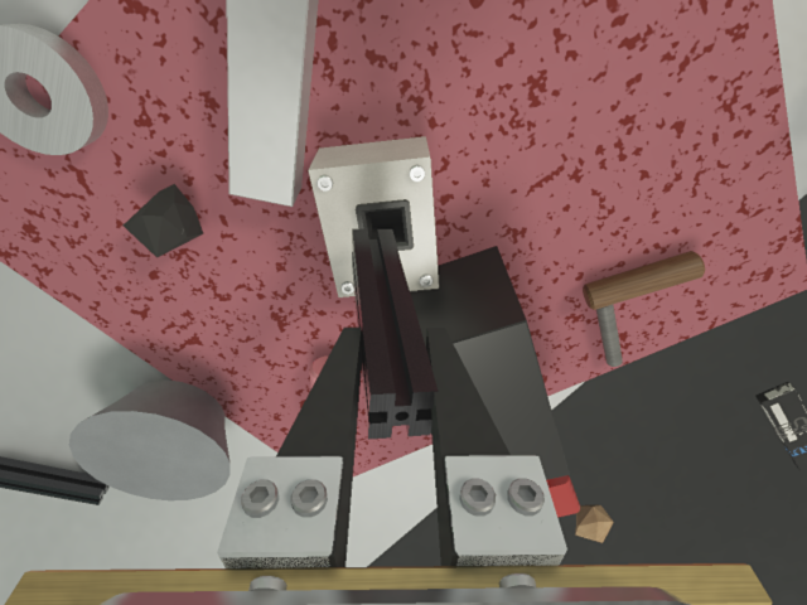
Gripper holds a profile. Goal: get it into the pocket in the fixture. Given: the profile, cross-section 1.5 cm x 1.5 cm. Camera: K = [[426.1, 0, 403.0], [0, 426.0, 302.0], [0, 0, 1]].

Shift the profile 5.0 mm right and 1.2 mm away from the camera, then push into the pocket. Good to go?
No. Swing the profile's back end 7° left, pivoting on its tip. Turn it 10° counterclockwise, as seen from its back end. Then make that move, and push it straight in.
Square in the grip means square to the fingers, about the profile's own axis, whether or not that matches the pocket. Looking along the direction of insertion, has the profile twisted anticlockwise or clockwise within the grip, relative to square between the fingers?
clockwise
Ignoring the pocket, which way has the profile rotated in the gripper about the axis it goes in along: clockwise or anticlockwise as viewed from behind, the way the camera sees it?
clockwise
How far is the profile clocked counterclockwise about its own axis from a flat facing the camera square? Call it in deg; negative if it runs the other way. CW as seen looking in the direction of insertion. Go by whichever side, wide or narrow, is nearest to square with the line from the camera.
-11
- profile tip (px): (371, 247)
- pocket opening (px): (385, 228)
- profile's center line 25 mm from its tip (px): (377, 281)
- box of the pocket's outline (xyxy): [364, 210, 405, 246]
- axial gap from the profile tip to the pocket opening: 18.7 mm
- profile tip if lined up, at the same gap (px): (384, 250)
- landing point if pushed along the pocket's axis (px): (373, 225)
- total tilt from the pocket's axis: 7°
